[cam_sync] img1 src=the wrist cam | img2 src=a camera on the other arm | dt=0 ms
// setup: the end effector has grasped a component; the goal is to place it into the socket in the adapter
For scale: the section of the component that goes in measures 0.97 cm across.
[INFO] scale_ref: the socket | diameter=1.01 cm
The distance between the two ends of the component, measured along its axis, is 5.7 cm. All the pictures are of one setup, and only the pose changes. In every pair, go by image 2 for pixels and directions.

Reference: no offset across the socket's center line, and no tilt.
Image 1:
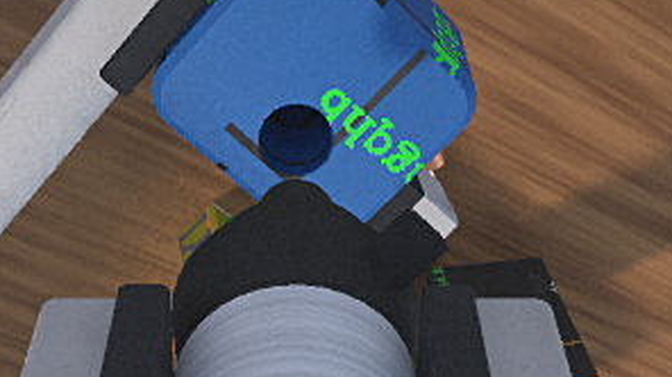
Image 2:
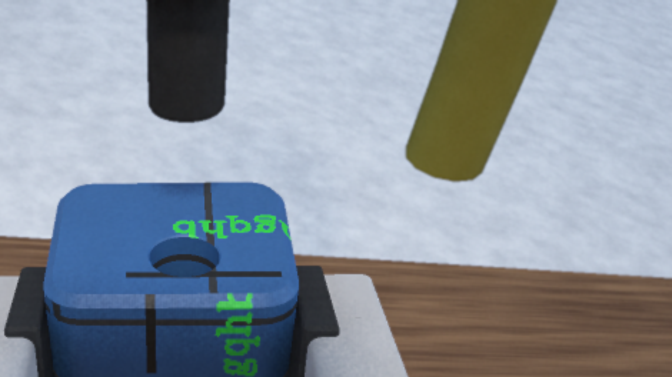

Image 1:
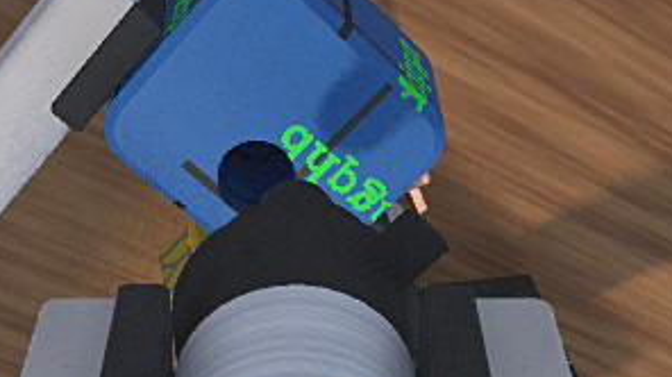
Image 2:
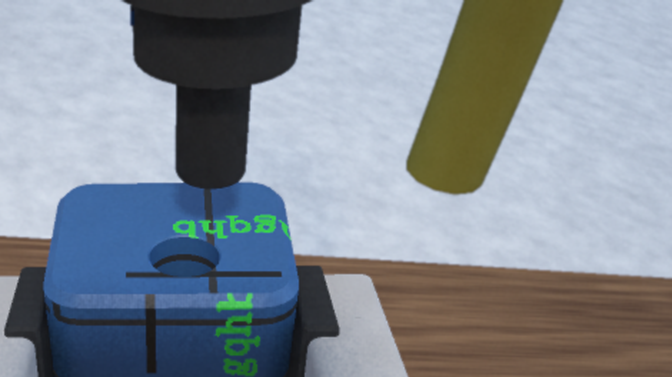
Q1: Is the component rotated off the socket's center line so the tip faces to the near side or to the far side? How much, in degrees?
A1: 0.0 deg

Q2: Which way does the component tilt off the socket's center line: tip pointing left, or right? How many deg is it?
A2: 0.0 deg

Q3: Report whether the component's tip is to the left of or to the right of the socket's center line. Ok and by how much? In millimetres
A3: 3.4 mm right
